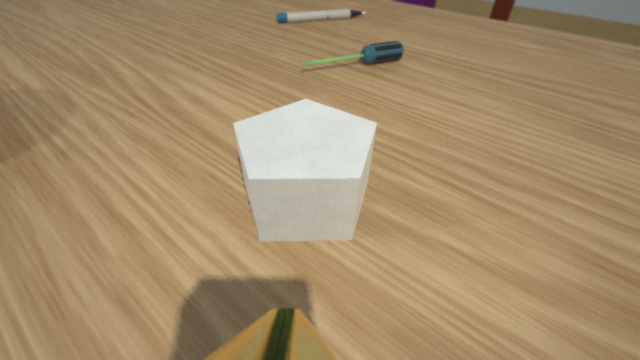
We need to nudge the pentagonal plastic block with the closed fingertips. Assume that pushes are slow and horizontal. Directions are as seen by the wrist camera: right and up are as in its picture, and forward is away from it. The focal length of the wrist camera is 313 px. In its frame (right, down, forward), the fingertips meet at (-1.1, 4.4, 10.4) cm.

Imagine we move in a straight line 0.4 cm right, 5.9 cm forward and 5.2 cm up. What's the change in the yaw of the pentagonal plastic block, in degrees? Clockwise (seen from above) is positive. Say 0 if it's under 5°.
0

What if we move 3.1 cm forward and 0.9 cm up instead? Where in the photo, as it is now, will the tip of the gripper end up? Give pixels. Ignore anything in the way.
(294, 262)

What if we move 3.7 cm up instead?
(286, 203)

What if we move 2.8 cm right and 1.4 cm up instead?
(370, 270)
